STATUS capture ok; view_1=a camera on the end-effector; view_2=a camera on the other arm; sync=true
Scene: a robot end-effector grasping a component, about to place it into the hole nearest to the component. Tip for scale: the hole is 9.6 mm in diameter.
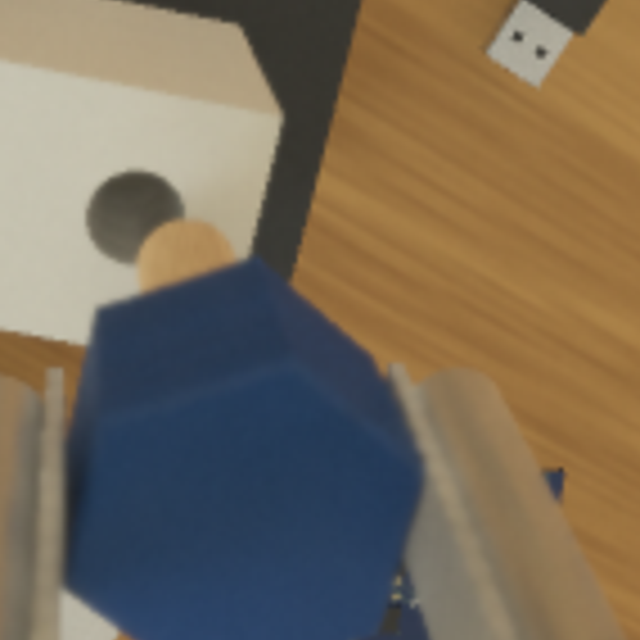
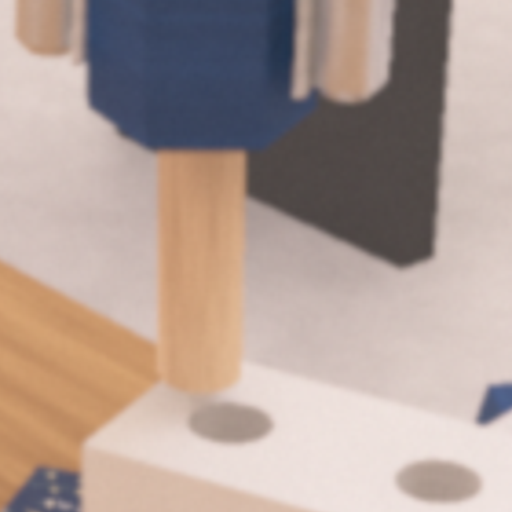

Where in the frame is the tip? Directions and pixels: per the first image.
[186, 266]

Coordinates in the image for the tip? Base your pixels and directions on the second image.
[200, 372]

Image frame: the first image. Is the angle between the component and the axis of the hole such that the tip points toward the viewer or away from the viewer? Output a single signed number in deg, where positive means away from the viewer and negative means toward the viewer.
+2.3

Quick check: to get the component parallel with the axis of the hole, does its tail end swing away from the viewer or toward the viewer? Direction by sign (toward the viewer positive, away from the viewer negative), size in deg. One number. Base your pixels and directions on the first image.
-2.3

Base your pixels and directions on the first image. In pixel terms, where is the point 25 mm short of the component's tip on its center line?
[209, 369]

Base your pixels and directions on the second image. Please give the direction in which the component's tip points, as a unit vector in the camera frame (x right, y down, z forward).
[-0.05, 0.86, 0.51]

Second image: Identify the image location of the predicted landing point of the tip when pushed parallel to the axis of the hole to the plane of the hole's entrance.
[199, 402]

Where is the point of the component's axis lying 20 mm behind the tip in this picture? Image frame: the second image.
[201, 211]

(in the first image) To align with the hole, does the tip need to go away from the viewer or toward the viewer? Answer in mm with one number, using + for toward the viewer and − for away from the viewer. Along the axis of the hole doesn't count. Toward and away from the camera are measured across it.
+4.1

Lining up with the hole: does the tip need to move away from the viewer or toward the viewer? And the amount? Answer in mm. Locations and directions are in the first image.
Toward, 4.1 mm

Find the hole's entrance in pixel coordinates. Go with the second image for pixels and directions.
[230, 423]

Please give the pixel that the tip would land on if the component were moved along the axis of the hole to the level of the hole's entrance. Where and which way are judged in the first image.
[183, 252]

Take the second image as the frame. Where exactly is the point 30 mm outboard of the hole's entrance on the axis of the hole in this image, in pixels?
[238, 174]

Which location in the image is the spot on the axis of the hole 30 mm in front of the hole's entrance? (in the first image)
[148, 347]

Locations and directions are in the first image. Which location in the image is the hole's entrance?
[135, 218]
